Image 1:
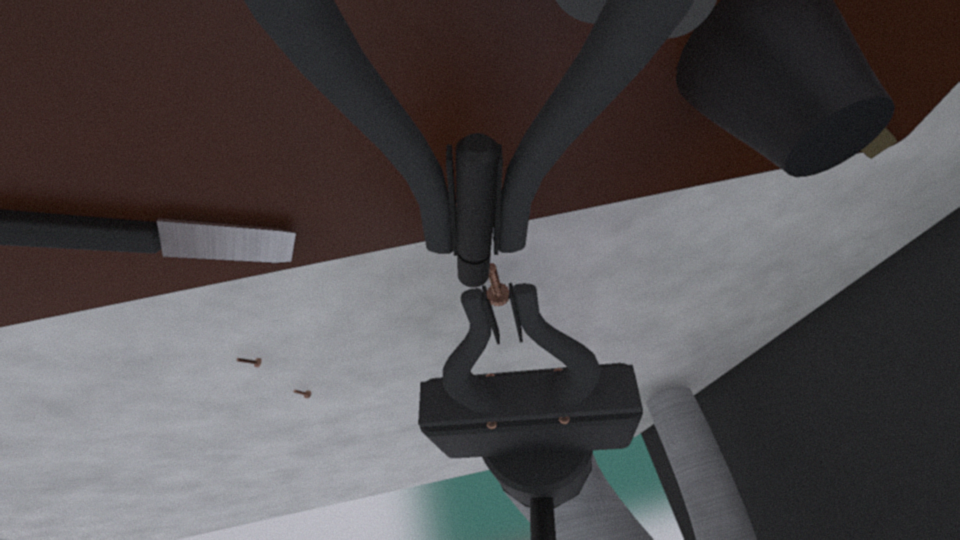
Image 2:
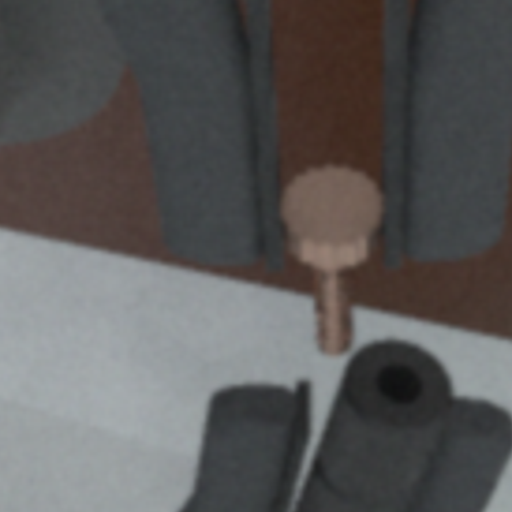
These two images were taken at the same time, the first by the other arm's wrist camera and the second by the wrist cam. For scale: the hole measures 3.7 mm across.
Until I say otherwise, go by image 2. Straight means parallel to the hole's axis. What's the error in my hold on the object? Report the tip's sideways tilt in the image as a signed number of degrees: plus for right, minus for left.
11°

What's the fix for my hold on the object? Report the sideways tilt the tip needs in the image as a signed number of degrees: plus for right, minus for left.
-11°

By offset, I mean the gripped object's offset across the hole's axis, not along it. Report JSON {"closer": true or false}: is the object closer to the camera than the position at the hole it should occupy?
{"closer": false}

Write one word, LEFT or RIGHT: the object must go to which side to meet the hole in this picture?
RIGHT

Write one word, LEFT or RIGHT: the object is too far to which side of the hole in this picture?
LEFT
